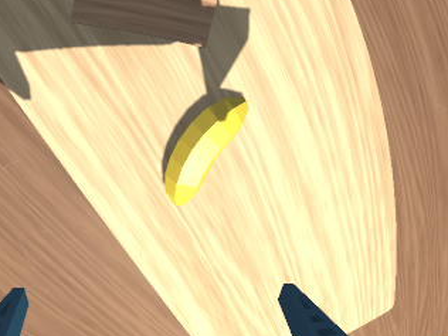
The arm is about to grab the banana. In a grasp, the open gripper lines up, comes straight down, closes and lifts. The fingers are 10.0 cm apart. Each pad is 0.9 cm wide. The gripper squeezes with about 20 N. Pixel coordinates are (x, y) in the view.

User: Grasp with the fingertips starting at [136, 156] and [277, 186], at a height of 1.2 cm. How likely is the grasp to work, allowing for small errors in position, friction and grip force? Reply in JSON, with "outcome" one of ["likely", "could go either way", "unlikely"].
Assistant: {"outcome": "could go either way"}
